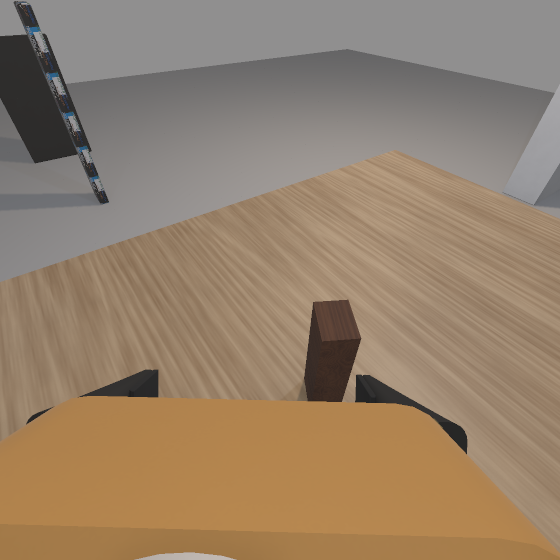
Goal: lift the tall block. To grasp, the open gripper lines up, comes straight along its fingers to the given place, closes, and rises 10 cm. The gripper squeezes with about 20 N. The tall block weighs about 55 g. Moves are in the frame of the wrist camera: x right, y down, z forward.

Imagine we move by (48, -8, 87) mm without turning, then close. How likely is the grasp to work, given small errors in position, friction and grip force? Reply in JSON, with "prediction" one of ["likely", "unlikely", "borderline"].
{"prediction": "likely"}

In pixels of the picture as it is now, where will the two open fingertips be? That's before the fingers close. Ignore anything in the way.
(274, 333) and (394, 336)

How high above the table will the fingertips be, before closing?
92 mm
